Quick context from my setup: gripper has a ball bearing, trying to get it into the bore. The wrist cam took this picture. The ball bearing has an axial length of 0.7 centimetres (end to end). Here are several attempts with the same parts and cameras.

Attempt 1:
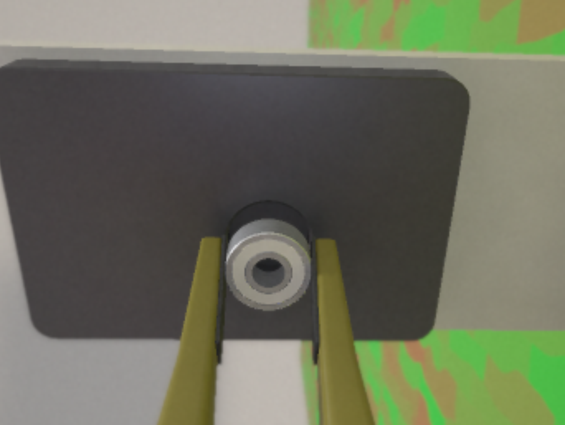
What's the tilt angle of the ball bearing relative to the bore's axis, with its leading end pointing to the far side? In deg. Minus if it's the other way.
0
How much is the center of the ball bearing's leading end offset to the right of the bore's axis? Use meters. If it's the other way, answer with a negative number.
0.0000
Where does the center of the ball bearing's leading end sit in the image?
(268, 257)
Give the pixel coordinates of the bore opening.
(268, 242)
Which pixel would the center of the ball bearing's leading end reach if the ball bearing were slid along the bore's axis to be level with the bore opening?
(268, 242)
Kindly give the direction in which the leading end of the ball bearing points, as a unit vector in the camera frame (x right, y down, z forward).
[-0.03, -0.48, 0.88]
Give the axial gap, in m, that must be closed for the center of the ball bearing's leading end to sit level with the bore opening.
0.0080 m

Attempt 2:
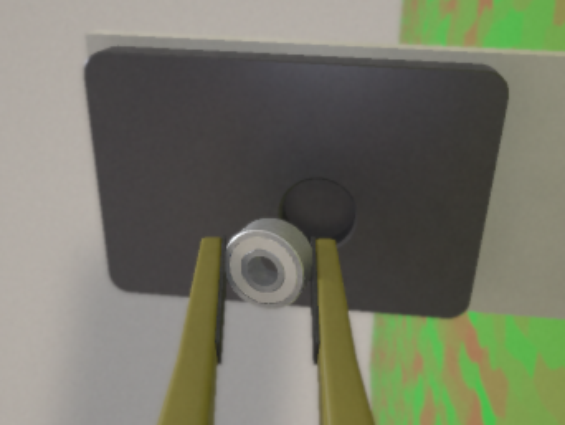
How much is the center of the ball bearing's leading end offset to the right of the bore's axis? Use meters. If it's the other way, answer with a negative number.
-0.0072
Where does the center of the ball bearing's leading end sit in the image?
(274, 257)
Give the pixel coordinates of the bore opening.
(317, 216)
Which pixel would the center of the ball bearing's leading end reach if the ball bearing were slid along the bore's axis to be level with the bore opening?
(288, 213)
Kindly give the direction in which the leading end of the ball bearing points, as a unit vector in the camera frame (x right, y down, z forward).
[0.33, -0.43, 0.84]
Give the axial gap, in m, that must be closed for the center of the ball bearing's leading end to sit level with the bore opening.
0.0256 m

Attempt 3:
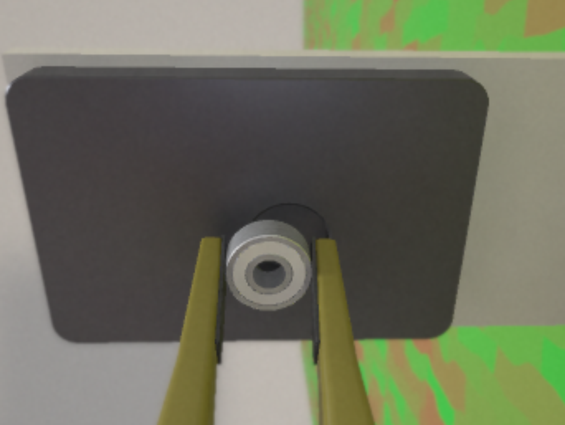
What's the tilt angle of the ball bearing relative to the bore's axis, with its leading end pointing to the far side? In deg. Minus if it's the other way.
-2
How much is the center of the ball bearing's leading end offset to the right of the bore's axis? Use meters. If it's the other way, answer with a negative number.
-0.0047
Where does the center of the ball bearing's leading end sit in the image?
(268, 257)
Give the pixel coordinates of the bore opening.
(288, 244)
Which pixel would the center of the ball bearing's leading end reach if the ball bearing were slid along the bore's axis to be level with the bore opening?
(267, 241)
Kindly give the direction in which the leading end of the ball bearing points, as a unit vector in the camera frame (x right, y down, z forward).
[-0.07, -0.51, 0.85]
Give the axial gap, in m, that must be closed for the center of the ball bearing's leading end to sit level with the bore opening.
0.0082 m
